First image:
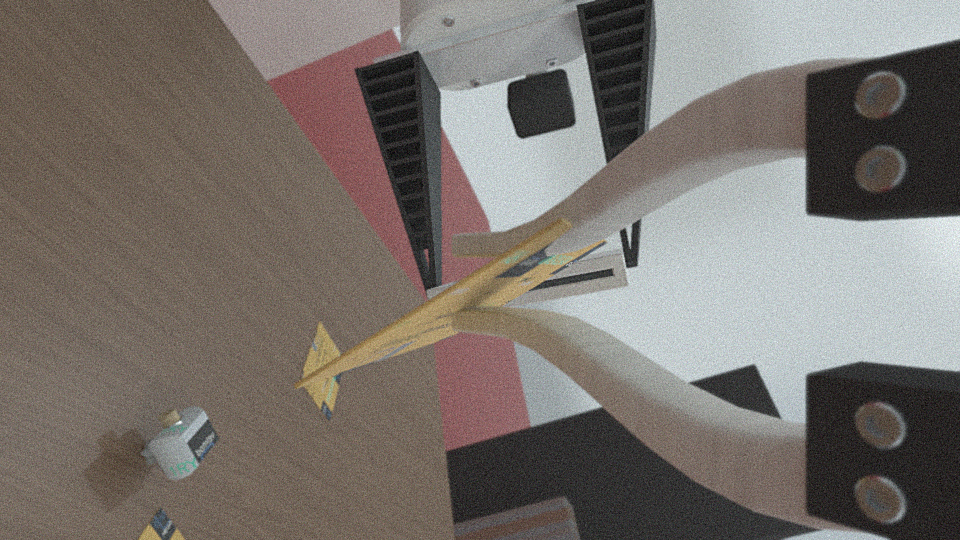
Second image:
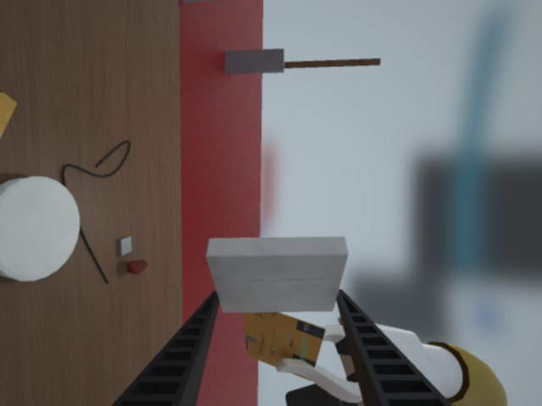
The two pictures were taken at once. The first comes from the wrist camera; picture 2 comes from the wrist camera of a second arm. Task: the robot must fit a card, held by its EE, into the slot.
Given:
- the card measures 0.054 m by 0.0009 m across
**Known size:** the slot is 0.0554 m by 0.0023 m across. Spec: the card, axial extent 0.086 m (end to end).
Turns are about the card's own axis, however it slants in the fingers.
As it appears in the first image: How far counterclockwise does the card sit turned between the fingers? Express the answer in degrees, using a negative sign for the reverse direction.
31
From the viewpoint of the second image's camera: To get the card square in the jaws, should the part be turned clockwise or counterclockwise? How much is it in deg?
31 degrees counterclockwise
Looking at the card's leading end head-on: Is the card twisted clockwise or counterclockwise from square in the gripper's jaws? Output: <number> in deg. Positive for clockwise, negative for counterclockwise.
31
